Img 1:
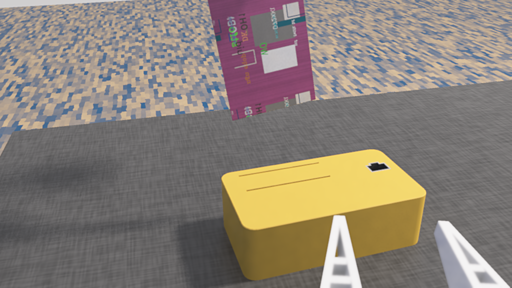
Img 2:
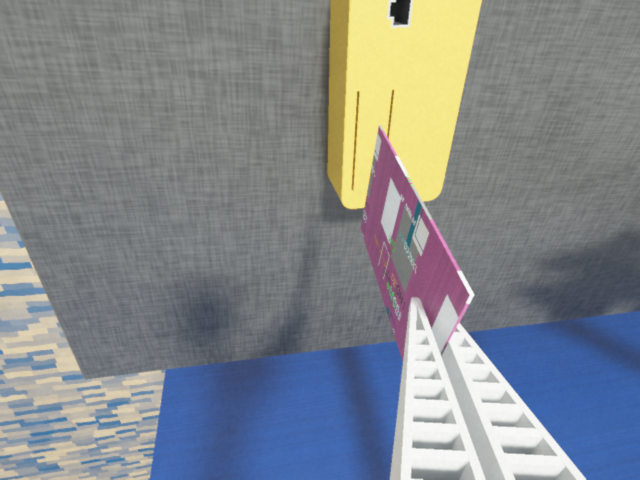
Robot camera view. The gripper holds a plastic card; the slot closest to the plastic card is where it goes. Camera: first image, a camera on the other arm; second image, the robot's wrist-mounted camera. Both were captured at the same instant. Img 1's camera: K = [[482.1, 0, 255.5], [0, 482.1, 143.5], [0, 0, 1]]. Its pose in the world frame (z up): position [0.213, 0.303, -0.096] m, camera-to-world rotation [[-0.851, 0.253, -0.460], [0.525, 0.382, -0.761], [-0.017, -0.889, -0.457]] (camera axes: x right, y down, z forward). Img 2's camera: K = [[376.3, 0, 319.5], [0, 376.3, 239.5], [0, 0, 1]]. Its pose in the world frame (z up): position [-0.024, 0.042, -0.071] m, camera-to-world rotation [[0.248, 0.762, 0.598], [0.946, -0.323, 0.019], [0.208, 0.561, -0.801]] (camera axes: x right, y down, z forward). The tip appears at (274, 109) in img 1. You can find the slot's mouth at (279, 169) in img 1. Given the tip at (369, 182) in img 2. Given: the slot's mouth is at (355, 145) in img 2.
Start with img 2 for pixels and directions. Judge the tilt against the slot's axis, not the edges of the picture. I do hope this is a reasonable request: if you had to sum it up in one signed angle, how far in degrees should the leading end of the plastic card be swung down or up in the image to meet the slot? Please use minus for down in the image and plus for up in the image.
-8°
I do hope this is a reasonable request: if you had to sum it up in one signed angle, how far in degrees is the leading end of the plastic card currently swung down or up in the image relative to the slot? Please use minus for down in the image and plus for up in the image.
+8°
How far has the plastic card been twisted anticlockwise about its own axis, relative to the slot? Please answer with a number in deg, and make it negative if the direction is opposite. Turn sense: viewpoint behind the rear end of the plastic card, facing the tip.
-2
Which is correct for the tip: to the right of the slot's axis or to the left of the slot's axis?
left
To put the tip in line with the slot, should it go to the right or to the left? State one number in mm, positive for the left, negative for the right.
-5.1
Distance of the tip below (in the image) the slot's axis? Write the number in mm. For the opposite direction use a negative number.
1.6
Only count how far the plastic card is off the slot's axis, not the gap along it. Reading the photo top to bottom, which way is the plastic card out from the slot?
Toward the bottom
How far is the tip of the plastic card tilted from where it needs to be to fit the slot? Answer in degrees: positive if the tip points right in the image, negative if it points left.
+4°
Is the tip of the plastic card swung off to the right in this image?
Yes.
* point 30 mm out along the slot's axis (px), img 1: (279, 127)
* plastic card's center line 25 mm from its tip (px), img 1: (268, 71)
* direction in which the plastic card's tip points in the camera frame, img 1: [0.17, 0.89, 0.42]
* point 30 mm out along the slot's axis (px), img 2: (373, 169)
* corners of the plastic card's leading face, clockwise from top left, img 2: (377, 128), (380, 128), (362, 226), (360, 226)
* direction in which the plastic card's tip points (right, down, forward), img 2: [-0.13, -0.67, 0.73]
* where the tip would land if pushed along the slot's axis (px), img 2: (345, 149)
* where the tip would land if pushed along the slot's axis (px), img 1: (274, 165)
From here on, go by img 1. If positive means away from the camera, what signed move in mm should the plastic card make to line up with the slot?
-4.2 mm
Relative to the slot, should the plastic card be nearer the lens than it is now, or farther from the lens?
Nearer
